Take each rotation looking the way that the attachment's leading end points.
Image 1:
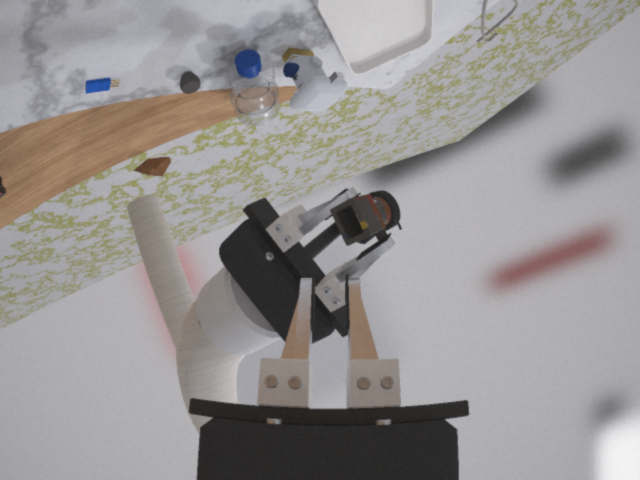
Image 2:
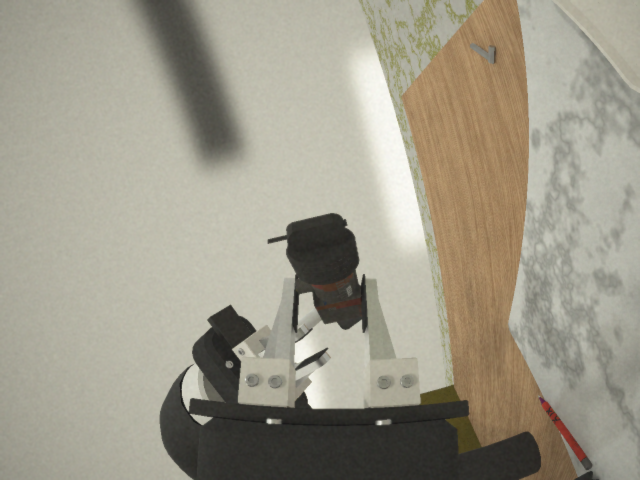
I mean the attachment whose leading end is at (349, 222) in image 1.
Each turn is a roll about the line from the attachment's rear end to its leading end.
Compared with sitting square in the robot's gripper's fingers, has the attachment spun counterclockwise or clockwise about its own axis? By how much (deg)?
Counterclockwise, 9°
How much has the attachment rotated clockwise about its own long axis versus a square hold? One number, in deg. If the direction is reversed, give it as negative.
-9
